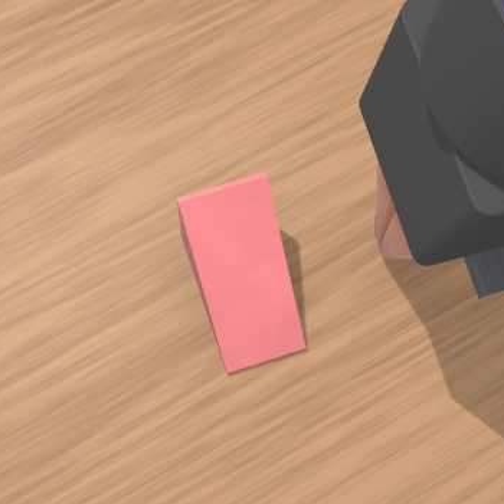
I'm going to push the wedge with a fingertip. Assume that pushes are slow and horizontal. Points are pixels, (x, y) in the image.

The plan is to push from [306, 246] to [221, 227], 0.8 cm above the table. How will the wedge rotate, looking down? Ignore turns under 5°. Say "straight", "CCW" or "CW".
CCW
